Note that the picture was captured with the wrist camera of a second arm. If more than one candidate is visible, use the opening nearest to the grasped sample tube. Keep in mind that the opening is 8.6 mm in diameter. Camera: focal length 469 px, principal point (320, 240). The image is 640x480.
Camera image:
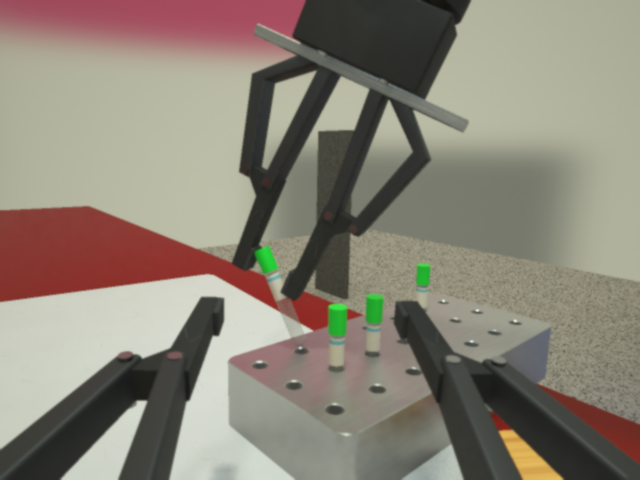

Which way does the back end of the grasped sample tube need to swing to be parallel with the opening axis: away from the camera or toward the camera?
toward
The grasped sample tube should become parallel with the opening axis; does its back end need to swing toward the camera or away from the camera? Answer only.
toward
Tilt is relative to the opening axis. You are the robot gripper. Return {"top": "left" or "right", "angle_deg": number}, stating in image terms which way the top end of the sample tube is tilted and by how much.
{"top": "left", "angle_deg": 23.2}
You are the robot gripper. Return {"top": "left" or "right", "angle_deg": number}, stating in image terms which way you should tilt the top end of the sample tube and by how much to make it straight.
{"top": "right", "angle_deg": 23.2}
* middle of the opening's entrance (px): (301, 350)
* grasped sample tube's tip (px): (301, 345)
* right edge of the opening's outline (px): (308, 350)
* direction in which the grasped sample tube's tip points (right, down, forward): [0.38, 0.92, 0.03]
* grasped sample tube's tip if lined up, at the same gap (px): (301, 346)
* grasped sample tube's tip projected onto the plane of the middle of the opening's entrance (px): (301, 349)
